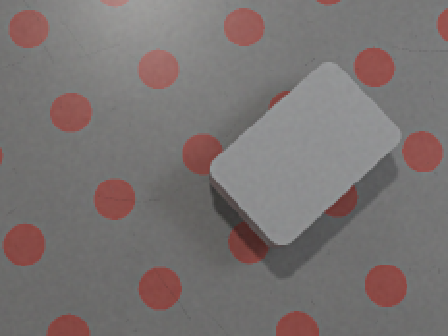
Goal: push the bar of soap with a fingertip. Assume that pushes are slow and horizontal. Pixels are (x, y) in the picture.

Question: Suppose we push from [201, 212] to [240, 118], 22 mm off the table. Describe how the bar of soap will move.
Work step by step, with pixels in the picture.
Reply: In the picture, it goes mostly up.
The center of mass is at [301, 156]. Projected to the push's height, it's at [304, 153].
The push's line passes left of the center of mass.
Pushing up, left of the center of mass, turns it clockwise.
Answer: It slides, and turns clockwise by about 35° (seen from above).
